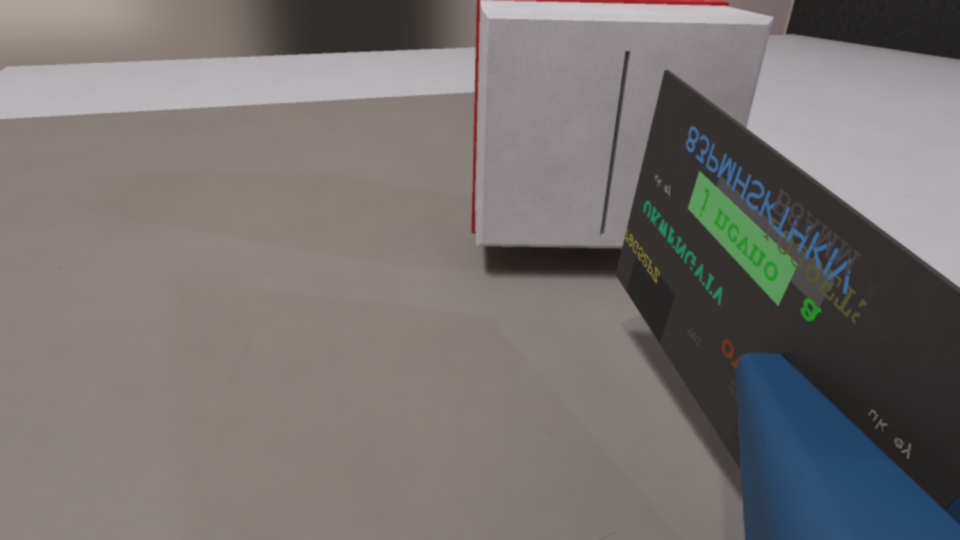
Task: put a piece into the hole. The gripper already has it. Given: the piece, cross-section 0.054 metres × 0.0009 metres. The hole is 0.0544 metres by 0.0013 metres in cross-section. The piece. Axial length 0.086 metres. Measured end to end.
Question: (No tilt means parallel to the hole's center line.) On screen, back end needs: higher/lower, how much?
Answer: Higher, 9°
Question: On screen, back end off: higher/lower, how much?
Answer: Lower, 9°
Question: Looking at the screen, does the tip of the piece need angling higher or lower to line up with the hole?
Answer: Lower
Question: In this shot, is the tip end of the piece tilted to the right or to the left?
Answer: It's tilted to the left.
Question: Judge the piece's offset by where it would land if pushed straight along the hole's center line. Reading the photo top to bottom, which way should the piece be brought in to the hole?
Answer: Toward the bottom
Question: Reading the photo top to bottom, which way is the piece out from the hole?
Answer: Toward the top
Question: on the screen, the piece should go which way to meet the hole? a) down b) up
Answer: a
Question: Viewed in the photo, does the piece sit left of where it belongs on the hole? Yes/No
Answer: Yes
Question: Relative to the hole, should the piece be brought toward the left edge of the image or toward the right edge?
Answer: It should be brought toward the right edge.
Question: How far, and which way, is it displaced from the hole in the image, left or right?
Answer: 2.1 mm left
